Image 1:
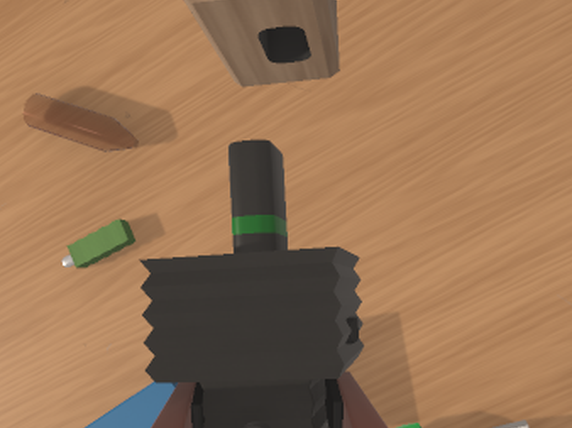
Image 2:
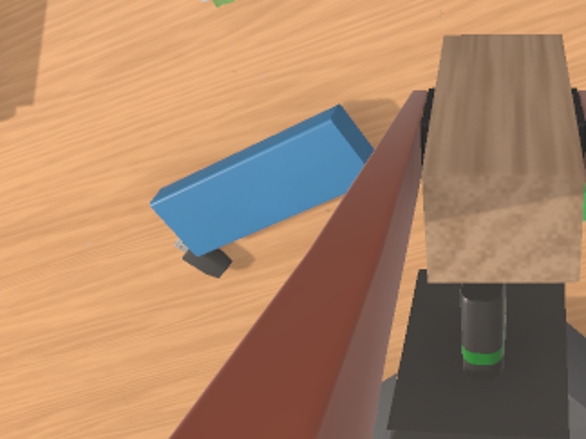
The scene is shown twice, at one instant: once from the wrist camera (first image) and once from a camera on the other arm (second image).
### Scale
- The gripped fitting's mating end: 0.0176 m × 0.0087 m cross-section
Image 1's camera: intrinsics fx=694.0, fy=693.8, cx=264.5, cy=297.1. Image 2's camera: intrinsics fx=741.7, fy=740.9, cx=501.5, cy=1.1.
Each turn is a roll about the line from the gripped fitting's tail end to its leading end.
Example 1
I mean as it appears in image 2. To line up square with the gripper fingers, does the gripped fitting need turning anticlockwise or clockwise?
Anticlockwise
